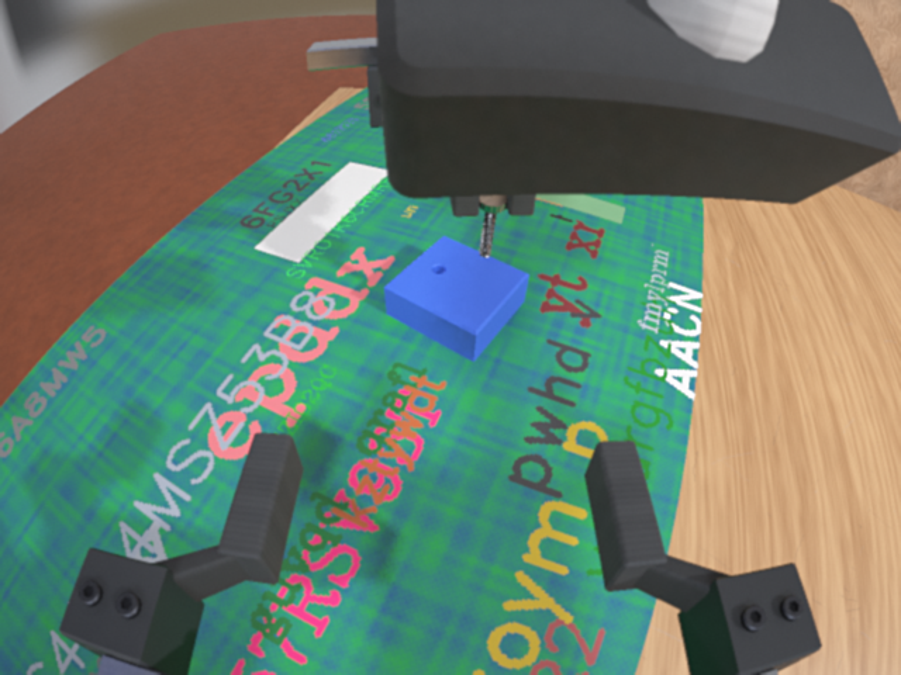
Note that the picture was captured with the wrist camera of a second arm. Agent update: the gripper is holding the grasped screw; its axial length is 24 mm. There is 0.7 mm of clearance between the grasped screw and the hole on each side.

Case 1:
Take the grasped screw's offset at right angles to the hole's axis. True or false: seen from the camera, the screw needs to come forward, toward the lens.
False
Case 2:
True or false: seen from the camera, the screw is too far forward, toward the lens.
True
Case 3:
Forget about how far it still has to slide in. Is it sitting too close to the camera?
Yes
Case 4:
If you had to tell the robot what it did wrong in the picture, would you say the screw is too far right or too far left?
I'd say it's too far right.
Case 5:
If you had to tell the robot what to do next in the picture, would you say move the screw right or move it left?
I'd say move it left.
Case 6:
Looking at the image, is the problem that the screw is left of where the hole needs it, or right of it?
It's right of it.
